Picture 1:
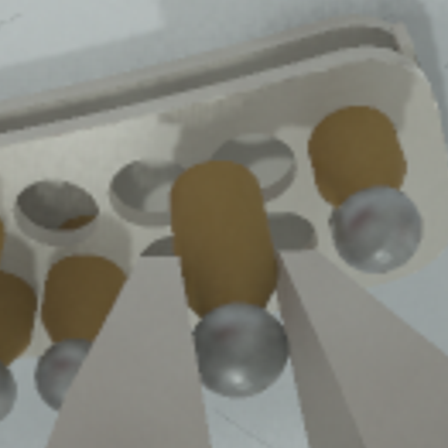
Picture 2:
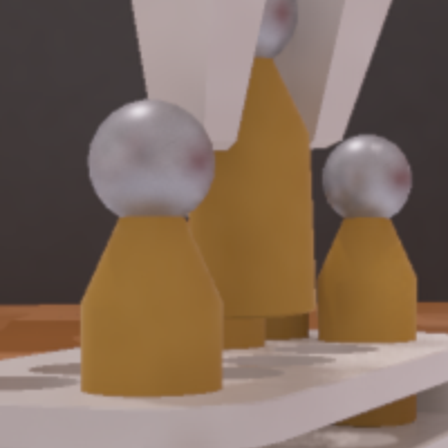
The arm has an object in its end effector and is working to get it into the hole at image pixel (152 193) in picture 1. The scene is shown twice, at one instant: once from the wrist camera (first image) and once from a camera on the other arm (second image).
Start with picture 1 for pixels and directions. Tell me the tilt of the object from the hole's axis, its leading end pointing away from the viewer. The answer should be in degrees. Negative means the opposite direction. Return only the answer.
-0.5
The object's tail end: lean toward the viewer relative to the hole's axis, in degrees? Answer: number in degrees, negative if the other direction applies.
-0.5
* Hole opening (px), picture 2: (278, 360)
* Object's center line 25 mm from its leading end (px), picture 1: (225, 264)
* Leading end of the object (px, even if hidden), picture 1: (215, 195)
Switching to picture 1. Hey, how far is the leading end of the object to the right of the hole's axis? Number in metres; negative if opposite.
0.0144
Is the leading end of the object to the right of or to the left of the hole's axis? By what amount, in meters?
0.0144 m right
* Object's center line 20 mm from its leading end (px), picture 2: (249, 194)
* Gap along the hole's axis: 0.0095 m
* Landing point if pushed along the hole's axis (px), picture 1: (213, 172)
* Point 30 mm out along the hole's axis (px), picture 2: (277, 193)
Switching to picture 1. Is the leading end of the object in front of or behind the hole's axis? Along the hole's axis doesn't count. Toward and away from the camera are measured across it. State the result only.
In front
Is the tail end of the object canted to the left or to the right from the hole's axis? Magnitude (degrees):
2.9° right
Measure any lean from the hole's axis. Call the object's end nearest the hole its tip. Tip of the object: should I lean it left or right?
Right.
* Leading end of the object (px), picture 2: (254, 312)
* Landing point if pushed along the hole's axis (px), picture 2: (254, 368)
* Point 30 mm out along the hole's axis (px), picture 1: (150, 273)
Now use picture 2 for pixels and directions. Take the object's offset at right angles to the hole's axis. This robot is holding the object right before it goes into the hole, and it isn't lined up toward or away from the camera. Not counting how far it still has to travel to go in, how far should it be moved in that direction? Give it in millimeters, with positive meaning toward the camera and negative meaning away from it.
-15.1 mm
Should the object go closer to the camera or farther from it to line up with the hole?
Farther
